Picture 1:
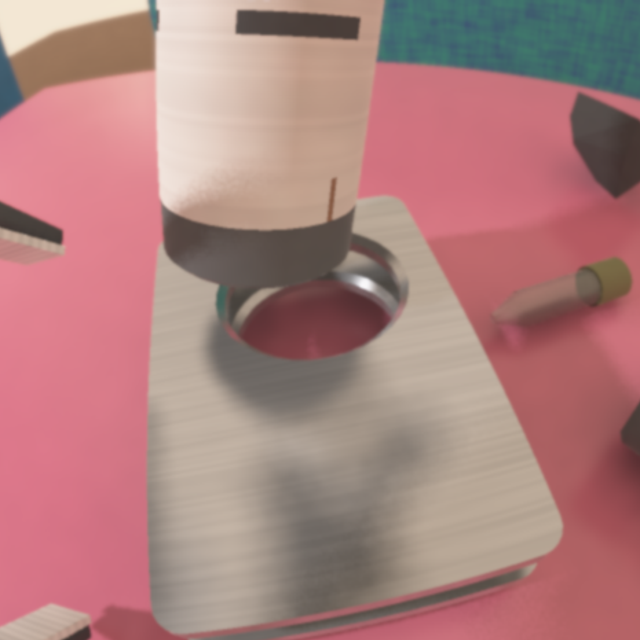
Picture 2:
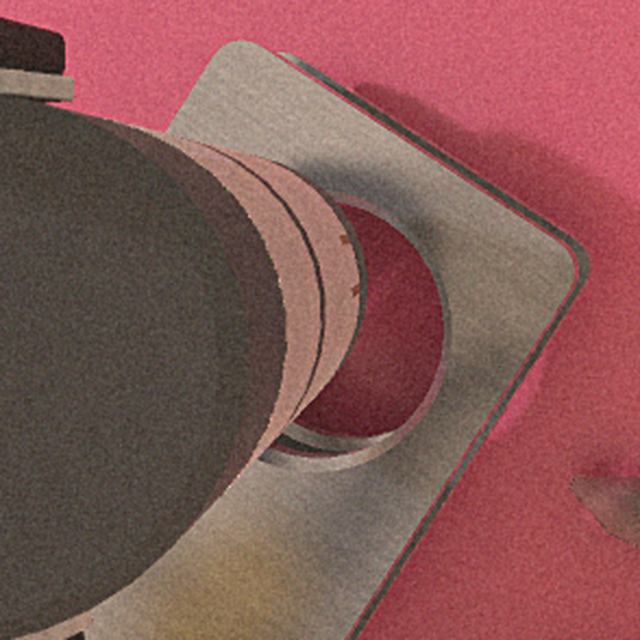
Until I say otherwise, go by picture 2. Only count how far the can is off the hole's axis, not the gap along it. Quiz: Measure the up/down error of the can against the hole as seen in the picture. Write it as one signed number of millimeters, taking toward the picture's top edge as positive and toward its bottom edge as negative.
+10 mm

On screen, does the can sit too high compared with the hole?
Yes

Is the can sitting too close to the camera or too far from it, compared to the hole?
Too far

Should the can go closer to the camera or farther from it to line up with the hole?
Closer

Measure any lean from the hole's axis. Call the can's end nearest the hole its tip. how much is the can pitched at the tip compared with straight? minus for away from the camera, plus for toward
-14°
